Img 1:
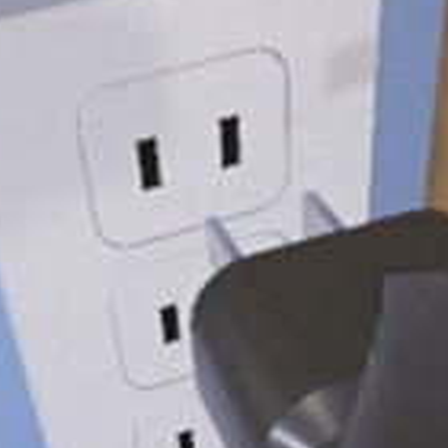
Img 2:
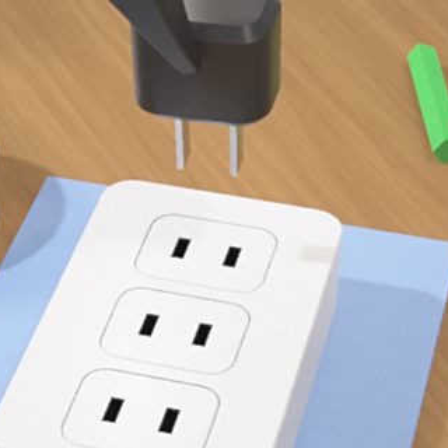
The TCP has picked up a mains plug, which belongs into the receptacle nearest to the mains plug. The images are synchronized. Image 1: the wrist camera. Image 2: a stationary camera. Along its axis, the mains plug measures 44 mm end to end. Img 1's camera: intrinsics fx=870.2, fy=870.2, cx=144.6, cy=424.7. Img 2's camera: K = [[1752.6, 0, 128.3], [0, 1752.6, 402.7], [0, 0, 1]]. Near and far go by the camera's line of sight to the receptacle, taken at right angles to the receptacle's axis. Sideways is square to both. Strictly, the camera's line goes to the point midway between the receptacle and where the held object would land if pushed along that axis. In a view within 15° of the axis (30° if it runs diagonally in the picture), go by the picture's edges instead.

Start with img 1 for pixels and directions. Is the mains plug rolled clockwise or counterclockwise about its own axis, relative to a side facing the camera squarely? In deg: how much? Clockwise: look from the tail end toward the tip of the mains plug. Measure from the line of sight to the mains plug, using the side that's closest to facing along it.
Clockwise, 28 degrees
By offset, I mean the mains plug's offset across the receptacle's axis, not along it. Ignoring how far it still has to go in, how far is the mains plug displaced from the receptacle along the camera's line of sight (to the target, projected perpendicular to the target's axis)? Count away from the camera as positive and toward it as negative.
-1.1 mm
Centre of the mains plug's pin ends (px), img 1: (259, 224)
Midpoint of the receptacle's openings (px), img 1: (190, 153)
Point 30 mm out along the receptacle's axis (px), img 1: (275, 253)
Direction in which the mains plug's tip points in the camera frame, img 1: [-0.27, -0.66, 0.70]
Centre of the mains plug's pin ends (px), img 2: (210, 165)
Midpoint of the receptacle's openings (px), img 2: (206, 252)
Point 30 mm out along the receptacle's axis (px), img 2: (209, 150)
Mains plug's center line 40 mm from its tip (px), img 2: (205, 15)
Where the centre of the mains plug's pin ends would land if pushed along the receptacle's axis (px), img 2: (208, 249)
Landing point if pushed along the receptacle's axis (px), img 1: (189, 144)
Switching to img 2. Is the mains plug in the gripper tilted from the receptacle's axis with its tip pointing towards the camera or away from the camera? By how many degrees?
Away, 1 degree
